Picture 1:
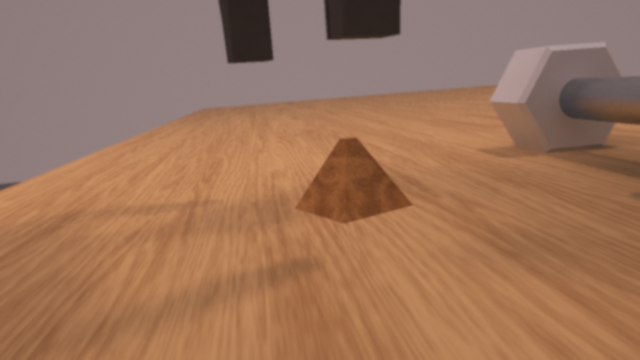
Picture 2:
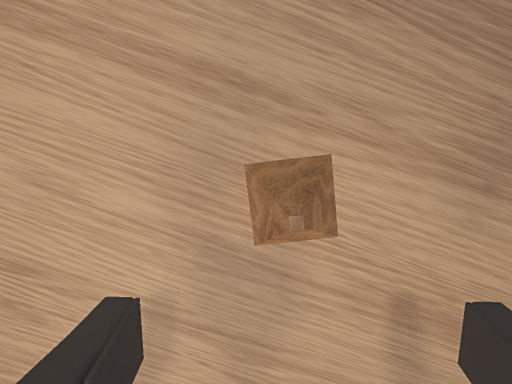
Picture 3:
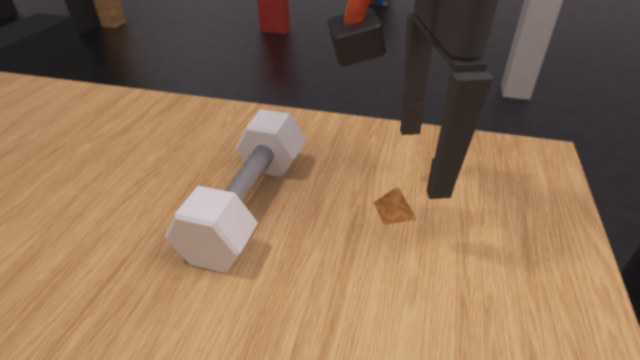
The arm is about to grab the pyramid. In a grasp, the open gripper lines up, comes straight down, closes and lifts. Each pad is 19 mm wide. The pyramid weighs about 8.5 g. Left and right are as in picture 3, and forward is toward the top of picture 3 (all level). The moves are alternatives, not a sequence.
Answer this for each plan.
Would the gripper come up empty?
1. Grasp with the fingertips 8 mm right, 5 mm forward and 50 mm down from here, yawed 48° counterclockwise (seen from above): Yes.
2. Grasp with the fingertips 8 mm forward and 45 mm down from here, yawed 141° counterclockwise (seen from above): Yes.
